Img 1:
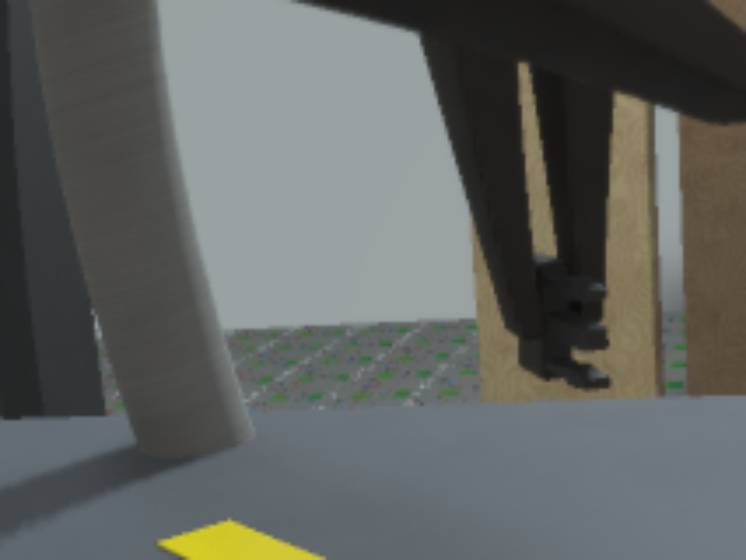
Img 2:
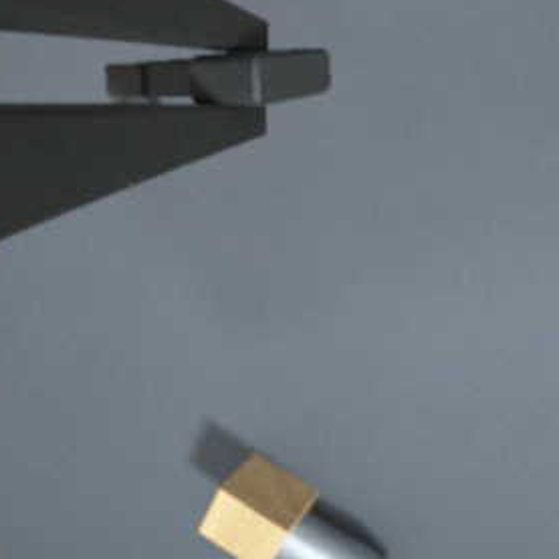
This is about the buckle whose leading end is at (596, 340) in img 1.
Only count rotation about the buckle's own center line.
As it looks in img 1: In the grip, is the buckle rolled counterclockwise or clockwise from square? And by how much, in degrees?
6° clockwise
